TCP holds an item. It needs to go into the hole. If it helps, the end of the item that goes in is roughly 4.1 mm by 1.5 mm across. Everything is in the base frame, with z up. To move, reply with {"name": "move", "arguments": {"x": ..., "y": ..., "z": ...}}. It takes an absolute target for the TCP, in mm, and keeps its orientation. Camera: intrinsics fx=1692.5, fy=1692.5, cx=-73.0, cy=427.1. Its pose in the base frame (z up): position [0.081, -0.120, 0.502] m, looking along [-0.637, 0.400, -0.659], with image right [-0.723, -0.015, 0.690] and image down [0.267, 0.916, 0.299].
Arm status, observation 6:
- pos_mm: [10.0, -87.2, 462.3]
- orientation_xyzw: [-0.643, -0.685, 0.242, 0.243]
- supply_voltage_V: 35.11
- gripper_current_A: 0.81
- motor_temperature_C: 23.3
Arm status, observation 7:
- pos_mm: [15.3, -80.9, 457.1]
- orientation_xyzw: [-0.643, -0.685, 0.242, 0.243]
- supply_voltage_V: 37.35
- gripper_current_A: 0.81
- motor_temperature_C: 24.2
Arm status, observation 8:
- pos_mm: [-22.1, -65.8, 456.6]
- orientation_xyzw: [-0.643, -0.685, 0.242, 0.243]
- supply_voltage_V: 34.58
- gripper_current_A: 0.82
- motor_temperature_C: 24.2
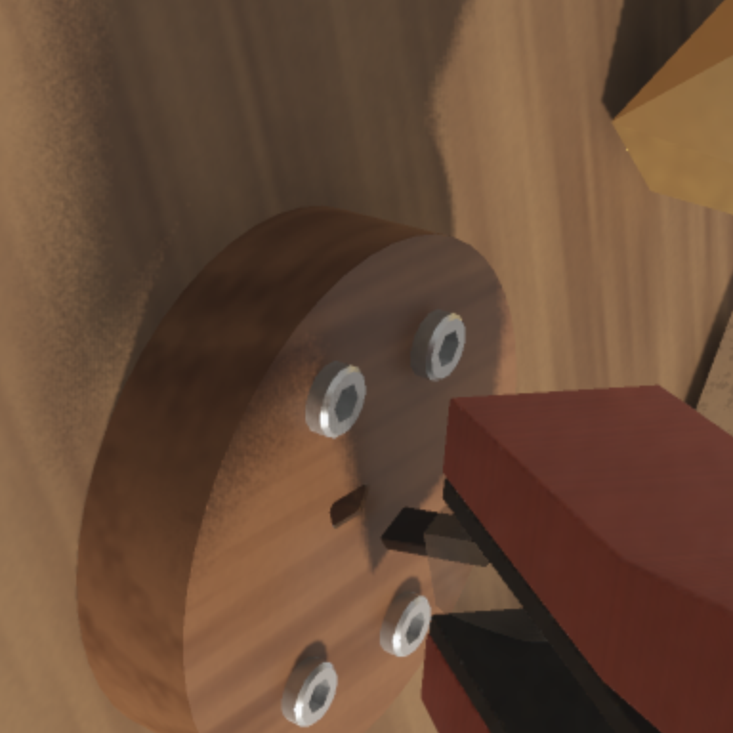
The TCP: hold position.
{"name": "move", "arguments": {"x": -22.1, "y": -65.8, "z": 456.6}}
